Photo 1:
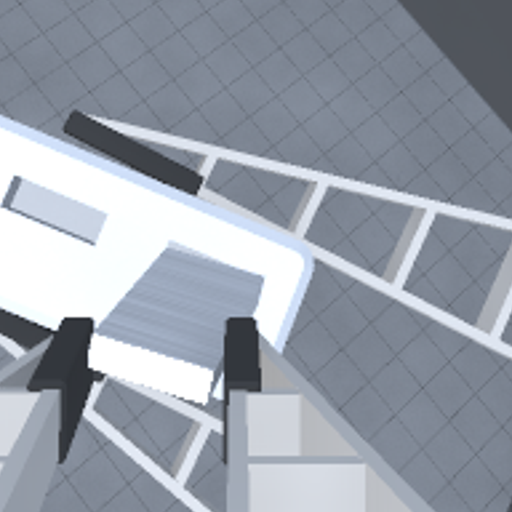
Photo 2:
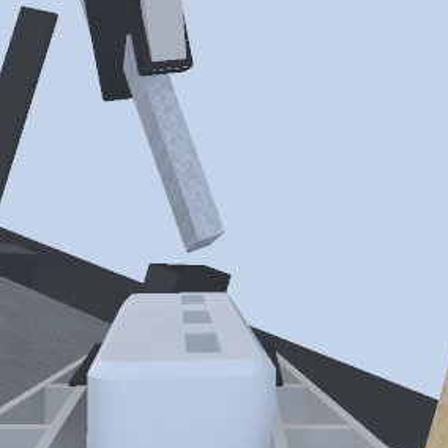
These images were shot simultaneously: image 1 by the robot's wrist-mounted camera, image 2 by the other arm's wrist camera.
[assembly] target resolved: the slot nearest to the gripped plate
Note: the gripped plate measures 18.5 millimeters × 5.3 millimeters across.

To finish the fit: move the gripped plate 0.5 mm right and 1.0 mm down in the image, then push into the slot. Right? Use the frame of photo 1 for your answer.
No. Swing the gripped plate's tail end 14.8° right and 14.2° up in the image, pivoting on its leading end. Twist it 7.9° clockwise, as seen from its tail end. Then make that move, and guide it straight in.

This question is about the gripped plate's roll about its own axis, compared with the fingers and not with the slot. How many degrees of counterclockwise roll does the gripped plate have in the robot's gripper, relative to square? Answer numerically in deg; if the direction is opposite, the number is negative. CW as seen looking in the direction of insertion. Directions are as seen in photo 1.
-13.2

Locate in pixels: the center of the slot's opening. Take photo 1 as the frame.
(209, 275)

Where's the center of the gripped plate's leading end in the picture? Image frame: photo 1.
(212, 275)

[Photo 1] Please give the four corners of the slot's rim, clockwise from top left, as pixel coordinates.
(169, 239), (262, 278), (249, 311), (155, 271)

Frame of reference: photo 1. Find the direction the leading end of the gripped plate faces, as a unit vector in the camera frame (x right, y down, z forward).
[0.17, -0.07, 0.98]

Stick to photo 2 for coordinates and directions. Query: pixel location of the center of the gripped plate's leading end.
(204, 243)

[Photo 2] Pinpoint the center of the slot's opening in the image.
(202, 342)

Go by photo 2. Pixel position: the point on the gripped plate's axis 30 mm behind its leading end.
(157, 108)

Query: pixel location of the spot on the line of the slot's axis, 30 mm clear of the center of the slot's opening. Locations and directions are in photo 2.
(201, 191)

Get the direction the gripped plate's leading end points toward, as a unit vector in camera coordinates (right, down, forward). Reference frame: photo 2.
[0.34, 0.92, -0.19]

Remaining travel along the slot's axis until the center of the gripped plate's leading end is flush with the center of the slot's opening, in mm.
19.5 mm

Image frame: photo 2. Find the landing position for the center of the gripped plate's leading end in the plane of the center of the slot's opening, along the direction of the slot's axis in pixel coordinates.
(205, 341)

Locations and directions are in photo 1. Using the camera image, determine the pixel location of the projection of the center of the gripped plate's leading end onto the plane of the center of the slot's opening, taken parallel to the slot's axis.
(206, 270)
